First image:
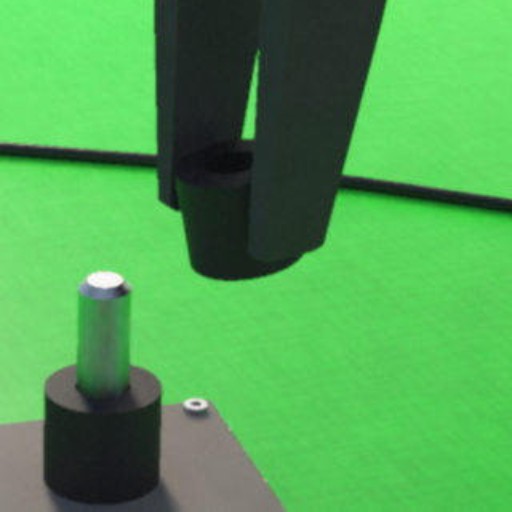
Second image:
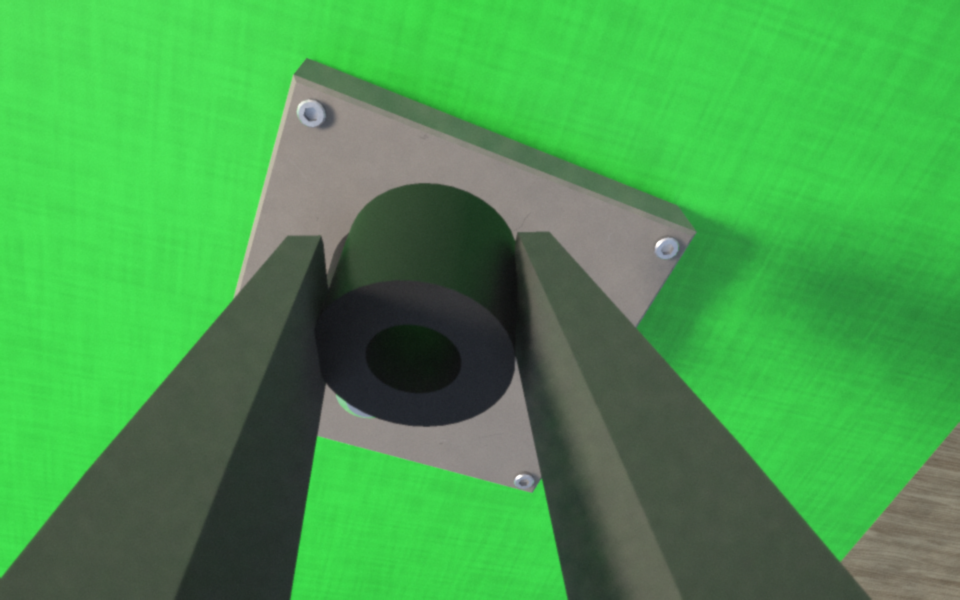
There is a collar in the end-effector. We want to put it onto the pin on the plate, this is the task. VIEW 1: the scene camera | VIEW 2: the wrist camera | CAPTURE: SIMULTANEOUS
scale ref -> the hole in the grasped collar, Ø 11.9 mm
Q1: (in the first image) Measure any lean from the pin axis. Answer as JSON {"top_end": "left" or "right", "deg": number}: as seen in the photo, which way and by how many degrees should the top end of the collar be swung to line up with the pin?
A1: {"top_end": "right", "deg": 10}
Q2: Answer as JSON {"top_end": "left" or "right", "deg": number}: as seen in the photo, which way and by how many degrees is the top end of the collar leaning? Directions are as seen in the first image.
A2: {"top_end": "left", "deg": 10}
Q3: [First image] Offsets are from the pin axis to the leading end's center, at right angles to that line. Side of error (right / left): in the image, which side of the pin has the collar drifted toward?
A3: Right
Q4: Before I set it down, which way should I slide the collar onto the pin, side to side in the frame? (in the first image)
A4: Left
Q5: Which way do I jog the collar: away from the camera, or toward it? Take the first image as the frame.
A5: toward
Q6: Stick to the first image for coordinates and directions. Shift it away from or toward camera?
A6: Toward
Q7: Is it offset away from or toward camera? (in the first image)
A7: Away
